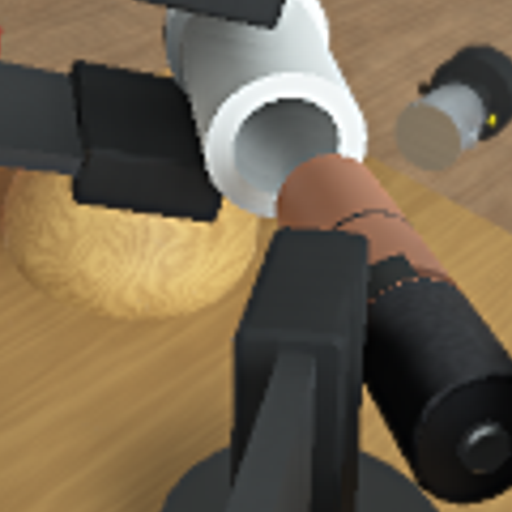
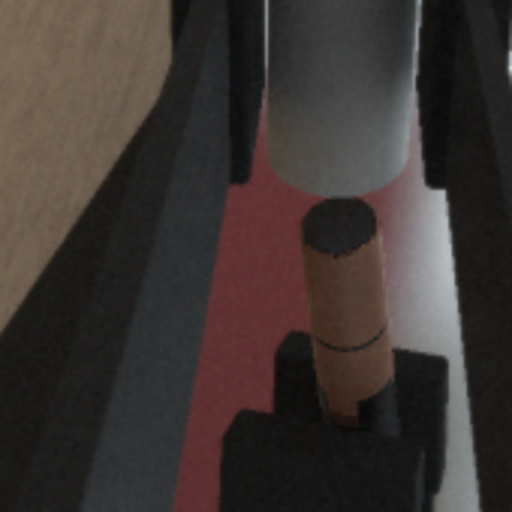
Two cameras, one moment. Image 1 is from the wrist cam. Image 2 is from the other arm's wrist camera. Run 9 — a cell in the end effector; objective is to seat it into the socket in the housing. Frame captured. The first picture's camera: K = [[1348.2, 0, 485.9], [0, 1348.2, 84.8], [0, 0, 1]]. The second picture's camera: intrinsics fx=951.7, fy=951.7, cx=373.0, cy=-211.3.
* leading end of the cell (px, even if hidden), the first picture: [327, 202]
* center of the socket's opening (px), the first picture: [287, 146]
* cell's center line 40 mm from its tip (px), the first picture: [462, 412]
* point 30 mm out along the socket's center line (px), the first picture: [344, 300]
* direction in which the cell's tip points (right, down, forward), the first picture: [-0.35, -0.30, 0.89]
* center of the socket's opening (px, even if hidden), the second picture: [337, 147]
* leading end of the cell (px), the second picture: [339, 223]
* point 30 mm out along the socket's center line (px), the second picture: [330, 340]
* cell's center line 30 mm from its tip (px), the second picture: [358, 398]
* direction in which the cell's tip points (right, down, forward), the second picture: [-0.07, -0.95, -0.32]
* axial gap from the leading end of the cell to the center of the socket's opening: 0.0128 m
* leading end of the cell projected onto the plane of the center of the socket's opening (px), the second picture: [342, 138]
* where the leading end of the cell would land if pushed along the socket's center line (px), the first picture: [304, 144]

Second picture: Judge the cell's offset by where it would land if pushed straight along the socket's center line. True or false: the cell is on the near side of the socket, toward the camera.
False

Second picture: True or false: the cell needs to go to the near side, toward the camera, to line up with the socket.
True

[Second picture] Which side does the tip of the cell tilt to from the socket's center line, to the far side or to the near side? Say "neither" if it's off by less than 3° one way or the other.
neither

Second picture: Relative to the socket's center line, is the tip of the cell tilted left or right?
left

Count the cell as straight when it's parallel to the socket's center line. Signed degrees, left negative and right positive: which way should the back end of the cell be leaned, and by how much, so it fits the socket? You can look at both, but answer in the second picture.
-7°
